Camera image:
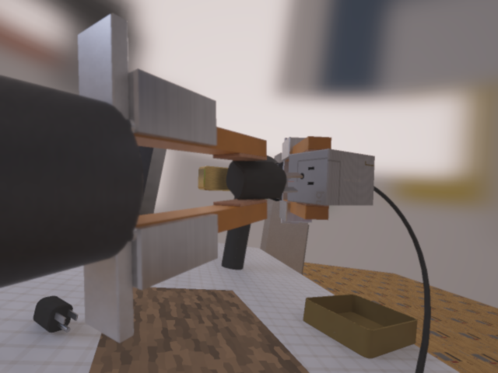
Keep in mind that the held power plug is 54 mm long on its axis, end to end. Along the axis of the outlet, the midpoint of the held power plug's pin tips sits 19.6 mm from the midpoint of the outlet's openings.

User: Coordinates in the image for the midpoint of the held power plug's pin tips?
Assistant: (294, 179)
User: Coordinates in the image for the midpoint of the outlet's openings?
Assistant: (306, 176)
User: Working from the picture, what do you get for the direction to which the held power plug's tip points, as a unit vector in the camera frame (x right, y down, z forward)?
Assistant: [0.86, -0.02, 0.50]
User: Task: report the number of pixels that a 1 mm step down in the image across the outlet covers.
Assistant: 1.2
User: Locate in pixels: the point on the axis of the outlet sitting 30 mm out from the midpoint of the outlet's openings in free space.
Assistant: (278, 173)
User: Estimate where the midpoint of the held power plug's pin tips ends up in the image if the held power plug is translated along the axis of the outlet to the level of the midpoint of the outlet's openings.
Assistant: (312, 180)
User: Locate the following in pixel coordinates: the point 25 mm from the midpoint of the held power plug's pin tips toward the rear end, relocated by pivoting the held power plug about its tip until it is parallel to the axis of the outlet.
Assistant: (268, 177)
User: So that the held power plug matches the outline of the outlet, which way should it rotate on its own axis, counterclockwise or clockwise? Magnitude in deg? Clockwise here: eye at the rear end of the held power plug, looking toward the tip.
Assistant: 27° counterclockwise
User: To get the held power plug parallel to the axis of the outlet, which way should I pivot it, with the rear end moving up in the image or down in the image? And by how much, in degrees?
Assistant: 3° up
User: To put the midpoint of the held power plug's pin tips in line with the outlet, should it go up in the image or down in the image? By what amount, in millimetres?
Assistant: 3.6 mm up
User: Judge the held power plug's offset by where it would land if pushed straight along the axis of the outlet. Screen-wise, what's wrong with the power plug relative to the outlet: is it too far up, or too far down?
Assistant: It's too far down on the screen.
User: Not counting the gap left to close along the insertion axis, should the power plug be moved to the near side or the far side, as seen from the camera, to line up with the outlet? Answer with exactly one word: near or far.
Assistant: far
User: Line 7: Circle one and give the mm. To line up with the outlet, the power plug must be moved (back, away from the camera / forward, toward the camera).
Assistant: Back, away from the camera, 7.1 mm
